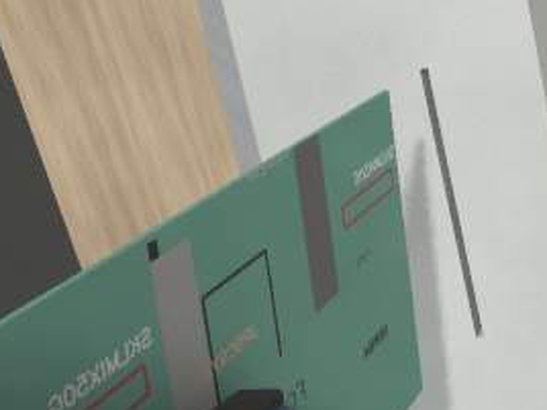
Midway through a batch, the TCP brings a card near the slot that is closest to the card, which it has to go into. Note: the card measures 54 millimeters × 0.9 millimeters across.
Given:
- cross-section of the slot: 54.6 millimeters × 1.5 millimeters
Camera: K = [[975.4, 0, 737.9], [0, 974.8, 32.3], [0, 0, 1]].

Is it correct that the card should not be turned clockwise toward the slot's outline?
Yes
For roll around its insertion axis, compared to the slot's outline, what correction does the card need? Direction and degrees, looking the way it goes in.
Counterclockwise 6°
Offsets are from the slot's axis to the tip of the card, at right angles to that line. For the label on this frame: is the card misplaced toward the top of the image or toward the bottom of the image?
Top
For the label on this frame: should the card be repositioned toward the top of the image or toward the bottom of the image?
Bottom
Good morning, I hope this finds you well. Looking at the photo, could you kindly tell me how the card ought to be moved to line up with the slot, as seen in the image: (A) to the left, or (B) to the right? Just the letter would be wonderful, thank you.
B
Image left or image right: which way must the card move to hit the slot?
Image right
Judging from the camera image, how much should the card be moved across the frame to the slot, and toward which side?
1.4 mm toward the right
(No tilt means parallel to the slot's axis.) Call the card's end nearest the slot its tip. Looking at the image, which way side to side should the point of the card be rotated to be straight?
Left
